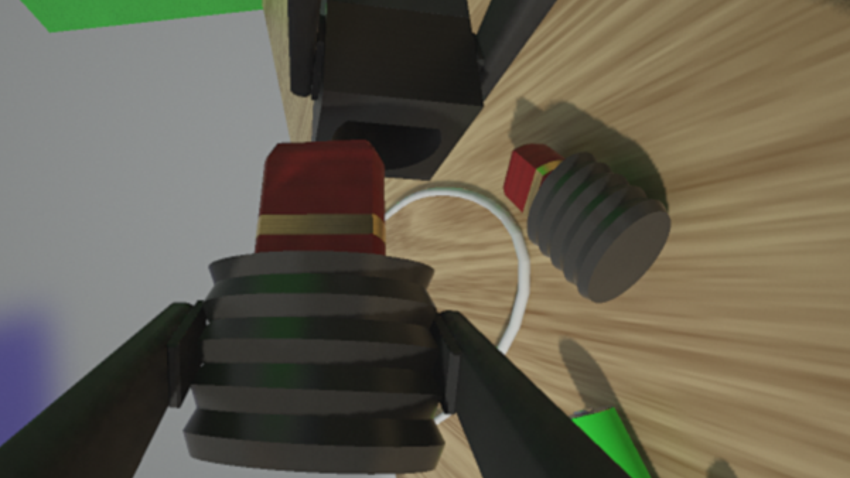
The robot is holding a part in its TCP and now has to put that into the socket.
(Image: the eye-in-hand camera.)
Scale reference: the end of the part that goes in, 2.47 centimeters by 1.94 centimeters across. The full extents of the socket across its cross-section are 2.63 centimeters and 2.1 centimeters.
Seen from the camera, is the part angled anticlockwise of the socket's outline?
Yes

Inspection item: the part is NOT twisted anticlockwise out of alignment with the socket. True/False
False
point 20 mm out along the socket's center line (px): (388, 220)
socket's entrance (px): (385, 143)
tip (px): (324, 156)
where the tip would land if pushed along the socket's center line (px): (326, 116)

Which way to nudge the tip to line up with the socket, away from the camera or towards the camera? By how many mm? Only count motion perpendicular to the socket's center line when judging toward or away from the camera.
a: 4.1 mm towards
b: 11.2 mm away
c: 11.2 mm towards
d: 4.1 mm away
b
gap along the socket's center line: 10.3 mm
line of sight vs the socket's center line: 57°

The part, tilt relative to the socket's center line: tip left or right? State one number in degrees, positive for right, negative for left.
+1

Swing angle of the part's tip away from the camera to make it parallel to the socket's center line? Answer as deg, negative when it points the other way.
+1
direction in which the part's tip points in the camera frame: [0.04, -0.92, 0.40]
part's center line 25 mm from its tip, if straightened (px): (321, 273)
